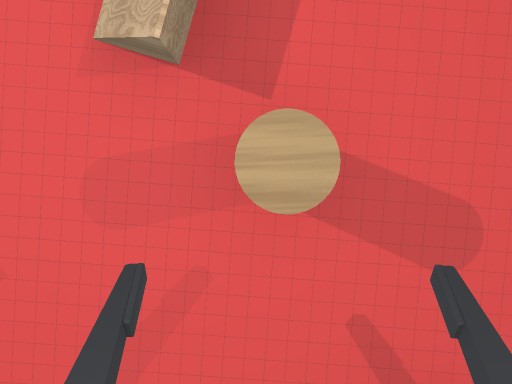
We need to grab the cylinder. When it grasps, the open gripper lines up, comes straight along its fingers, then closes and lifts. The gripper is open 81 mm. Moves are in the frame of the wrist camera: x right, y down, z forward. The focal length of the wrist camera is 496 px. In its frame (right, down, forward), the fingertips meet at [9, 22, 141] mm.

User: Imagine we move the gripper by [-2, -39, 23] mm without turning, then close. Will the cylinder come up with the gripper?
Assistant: Yes

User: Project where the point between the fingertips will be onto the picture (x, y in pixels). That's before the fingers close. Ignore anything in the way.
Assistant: [279, 141]
